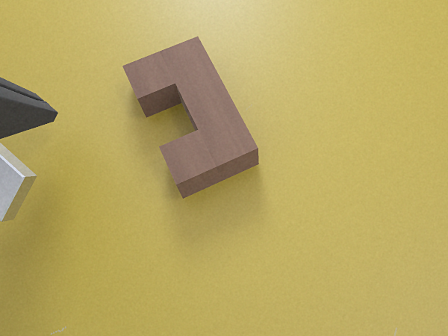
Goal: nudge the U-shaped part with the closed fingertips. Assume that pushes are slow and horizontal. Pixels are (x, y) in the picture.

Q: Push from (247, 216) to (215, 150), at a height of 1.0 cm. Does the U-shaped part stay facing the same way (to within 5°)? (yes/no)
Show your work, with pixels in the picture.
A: In the picture, it goes mostly up.
The center of mass is at (195, 113).
The push's line passes through the center of mass.
Pushing up, through the center of mass, slides it with almost no turn.
Answer: yes
